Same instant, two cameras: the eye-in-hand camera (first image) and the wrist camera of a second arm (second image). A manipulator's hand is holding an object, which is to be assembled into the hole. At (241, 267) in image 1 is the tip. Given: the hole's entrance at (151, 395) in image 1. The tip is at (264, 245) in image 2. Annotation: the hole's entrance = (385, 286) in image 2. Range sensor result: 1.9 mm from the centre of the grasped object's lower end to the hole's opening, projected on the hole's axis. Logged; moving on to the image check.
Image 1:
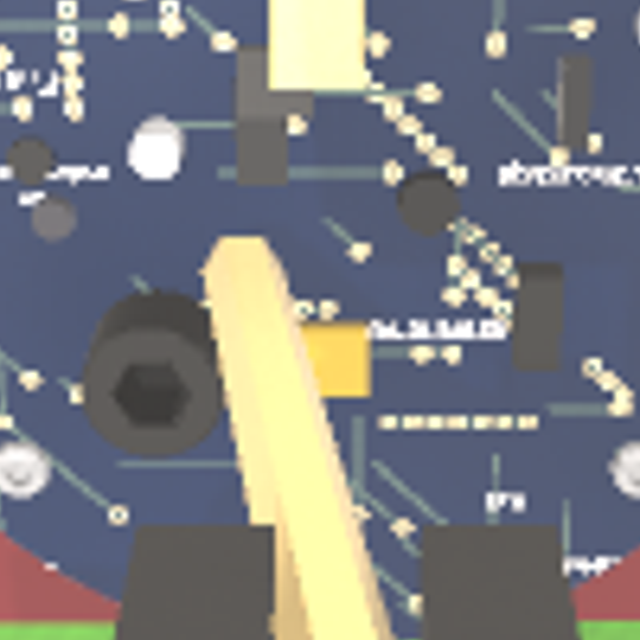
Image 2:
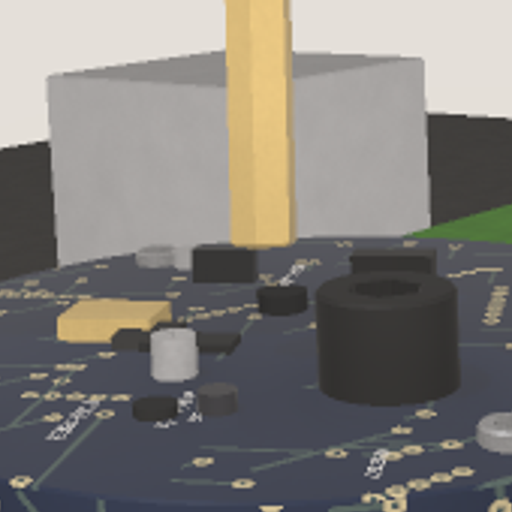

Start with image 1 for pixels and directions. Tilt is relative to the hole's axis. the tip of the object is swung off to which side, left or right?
left
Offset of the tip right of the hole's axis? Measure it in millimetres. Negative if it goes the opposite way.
6
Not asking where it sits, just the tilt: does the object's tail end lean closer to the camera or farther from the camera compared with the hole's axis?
Closer
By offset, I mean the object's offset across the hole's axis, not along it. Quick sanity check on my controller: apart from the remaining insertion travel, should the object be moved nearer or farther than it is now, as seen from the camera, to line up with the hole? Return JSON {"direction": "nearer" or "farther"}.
{"direction": "farther"}
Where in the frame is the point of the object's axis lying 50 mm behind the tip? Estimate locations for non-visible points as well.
(310, 543)
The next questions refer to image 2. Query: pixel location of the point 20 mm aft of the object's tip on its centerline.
(259, 57)
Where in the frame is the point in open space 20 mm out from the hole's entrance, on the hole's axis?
(376, 84)
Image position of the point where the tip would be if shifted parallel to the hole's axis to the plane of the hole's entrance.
(265, 263)
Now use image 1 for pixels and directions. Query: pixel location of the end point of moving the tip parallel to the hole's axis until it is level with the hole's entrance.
(242, 259)
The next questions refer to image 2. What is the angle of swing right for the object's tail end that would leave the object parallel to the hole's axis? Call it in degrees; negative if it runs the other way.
-1
